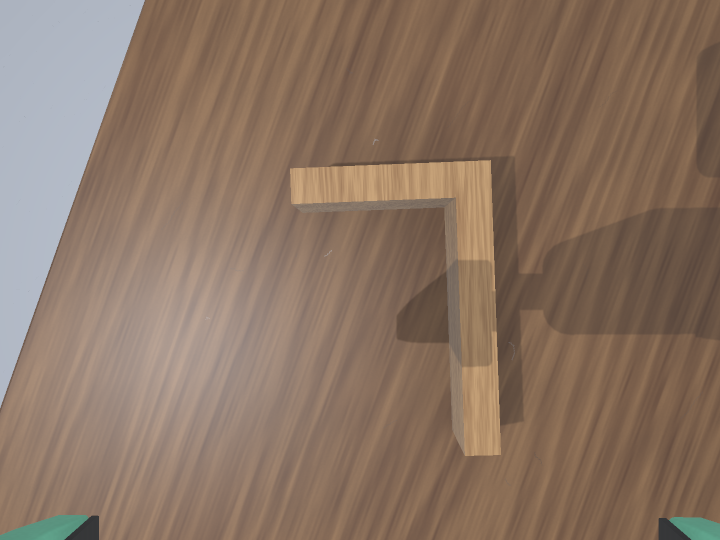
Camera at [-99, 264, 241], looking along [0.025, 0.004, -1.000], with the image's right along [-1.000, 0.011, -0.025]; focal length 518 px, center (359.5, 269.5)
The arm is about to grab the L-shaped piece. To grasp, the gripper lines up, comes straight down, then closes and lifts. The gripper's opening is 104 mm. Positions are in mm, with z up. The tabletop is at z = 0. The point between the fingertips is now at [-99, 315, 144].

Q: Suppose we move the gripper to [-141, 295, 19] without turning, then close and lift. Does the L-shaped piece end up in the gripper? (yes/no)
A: yes

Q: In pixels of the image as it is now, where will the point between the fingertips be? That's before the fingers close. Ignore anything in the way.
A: [472, 338]

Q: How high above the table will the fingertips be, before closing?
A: 19 mm

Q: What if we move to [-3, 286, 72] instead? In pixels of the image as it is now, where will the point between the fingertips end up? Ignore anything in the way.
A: [80, 339]

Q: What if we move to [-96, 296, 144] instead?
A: [355, 438]

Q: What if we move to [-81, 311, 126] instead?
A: [291, 482]

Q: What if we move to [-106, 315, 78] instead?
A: [395, 428]
